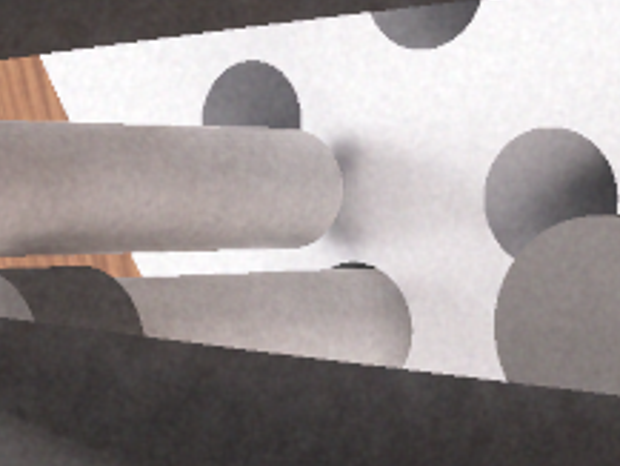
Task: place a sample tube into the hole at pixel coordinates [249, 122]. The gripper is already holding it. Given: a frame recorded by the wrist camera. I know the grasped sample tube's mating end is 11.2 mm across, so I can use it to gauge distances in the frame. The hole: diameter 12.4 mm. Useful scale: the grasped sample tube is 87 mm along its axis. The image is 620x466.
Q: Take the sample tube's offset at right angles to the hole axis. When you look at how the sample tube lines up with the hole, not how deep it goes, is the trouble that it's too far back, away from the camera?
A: No
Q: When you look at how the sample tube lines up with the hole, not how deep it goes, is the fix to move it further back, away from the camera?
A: Yes
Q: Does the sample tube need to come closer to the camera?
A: No.
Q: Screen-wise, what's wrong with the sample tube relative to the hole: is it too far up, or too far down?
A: It's too far down on the screen.
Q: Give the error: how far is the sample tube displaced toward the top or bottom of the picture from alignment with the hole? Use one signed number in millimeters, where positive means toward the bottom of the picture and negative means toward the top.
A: +6.3 mm
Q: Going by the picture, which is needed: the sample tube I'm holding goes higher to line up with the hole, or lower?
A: higher
